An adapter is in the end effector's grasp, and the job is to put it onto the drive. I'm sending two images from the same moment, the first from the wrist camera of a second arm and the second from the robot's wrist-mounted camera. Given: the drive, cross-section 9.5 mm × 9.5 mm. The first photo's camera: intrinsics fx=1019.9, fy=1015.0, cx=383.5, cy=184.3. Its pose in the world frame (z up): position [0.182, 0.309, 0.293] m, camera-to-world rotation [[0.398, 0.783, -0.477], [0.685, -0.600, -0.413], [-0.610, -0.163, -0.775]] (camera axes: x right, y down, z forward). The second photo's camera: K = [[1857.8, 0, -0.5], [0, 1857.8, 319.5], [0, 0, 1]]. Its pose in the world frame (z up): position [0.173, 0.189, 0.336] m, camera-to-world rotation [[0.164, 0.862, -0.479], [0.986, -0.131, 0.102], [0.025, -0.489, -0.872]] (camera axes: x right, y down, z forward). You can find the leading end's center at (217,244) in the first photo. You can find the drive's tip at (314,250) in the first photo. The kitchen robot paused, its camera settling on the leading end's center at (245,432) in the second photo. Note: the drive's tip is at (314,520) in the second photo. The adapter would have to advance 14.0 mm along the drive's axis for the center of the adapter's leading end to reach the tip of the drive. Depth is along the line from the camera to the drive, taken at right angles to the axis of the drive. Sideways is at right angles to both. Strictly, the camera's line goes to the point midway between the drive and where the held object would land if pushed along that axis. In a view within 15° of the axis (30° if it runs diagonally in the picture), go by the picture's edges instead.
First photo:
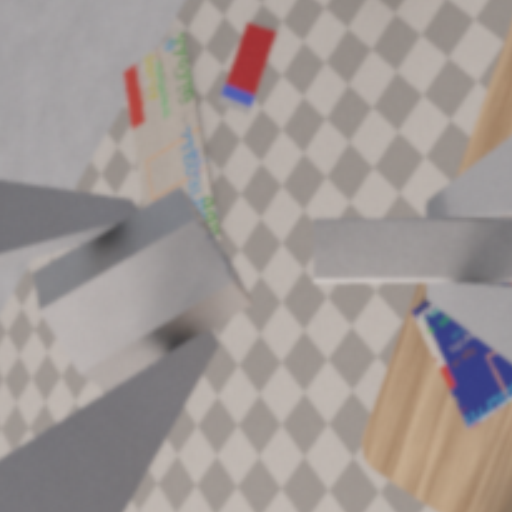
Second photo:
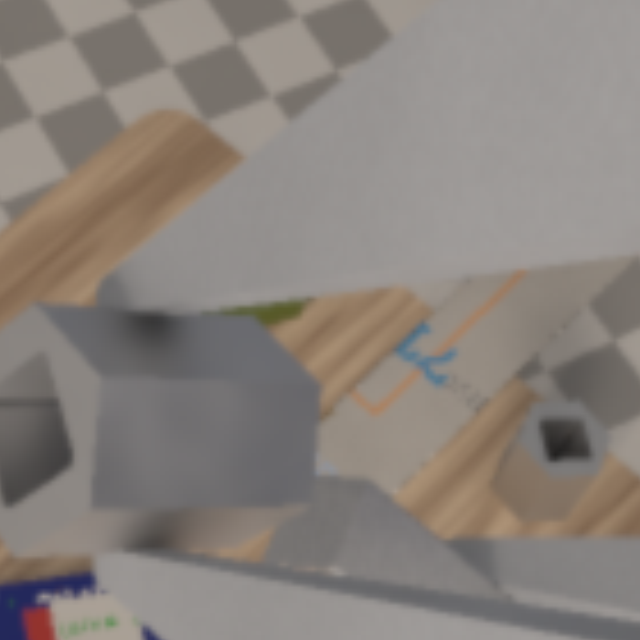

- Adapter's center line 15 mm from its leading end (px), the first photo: (127,298)
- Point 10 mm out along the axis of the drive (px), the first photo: (247,250)
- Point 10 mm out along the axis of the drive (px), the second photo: (244,464)
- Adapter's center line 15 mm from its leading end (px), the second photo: (113,431)
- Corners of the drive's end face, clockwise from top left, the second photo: (298,475), (370,477), (332,569), (259,563)
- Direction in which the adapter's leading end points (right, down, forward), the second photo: [0.80, 0.04, 0.59]
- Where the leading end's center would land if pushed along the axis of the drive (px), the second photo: (346,513)
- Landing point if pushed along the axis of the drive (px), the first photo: (313,244)
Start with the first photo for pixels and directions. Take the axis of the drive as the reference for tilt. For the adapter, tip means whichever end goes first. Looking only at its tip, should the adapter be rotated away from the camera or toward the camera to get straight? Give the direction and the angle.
Toward the camera, 2.9°
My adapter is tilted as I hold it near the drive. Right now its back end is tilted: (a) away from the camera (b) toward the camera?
b
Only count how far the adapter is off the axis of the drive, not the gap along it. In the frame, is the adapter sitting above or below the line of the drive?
Above
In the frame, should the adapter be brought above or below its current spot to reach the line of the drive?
Below
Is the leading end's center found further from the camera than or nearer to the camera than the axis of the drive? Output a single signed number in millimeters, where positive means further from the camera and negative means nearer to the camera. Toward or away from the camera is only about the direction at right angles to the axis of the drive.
-4
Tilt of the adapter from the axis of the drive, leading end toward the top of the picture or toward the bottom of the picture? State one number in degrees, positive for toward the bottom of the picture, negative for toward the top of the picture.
-31.0
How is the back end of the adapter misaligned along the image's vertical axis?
Tilted down
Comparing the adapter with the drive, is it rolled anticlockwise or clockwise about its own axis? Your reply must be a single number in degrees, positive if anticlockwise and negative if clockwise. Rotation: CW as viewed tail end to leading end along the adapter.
23.9
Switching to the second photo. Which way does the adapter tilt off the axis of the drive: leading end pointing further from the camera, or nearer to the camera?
Further
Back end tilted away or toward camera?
toward
